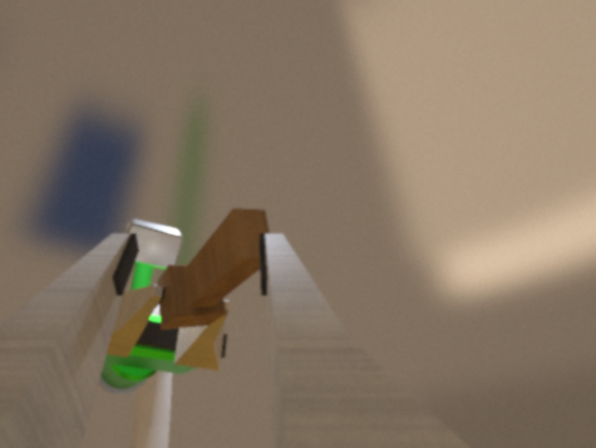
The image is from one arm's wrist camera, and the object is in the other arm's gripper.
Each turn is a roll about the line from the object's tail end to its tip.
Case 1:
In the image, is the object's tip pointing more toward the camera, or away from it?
Toward
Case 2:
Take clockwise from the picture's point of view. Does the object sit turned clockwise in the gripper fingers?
No
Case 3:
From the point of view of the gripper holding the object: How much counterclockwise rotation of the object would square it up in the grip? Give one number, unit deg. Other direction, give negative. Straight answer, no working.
+15
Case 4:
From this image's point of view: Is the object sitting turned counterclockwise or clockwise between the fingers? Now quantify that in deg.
15° counterclockwise
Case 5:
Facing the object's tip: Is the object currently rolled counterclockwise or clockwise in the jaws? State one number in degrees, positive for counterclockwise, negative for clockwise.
+15
